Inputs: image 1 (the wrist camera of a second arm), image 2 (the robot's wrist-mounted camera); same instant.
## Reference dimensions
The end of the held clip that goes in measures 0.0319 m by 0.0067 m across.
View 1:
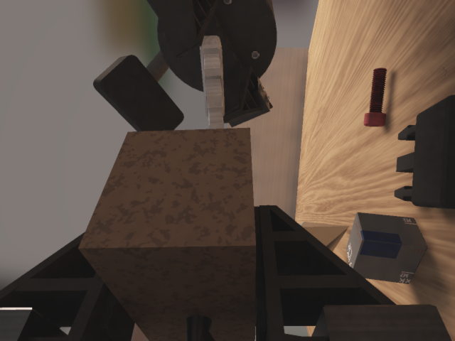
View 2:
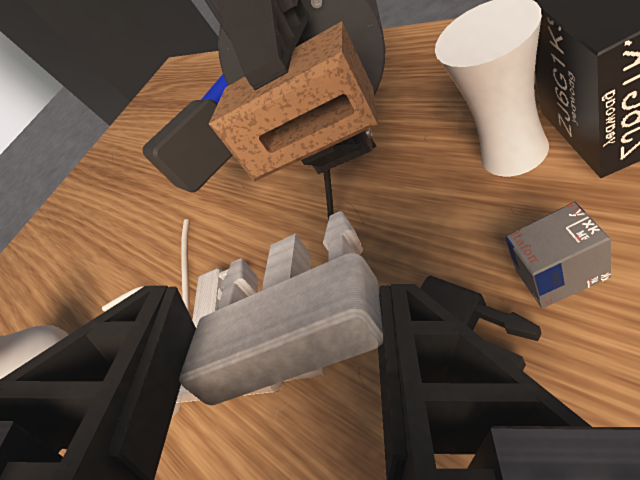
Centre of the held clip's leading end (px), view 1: [214, 101]
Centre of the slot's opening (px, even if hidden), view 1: [208, 207]
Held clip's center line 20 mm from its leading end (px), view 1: [213, 81]
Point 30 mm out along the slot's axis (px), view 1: [214, 141]
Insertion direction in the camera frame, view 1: [-0.01, 0.71, -0.71]
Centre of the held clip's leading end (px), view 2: [291, 248]
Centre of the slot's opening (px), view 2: [305, 125]
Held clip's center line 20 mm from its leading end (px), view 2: [282, 315]
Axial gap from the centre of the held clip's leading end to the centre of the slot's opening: 59.4 mm
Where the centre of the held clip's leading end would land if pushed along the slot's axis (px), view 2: [307, 119]
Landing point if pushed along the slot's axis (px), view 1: [204, 210]

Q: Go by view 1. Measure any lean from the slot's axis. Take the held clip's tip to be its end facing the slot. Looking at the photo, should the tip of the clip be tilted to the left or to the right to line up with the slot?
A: To the left.

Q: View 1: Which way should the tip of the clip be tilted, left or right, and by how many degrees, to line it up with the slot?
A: Left, 5 degrees

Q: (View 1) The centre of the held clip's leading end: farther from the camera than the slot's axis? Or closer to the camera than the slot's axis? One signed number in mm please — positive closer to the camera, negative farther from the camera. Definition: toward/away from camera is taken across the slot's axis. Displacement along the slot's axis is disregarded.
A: -1.8

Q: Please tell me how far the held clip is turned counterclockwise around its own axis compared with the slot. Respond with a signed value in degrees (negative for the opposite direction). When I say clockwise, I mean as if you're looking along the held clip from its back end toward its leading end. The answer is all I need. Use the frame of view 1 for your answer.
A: +2

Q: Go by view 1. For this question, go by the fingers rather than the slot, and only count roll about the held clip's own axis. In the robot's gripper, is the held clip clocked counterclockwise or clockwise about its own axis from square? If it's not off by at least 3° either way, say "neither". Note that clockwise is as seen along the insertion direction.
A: Counterclockwise
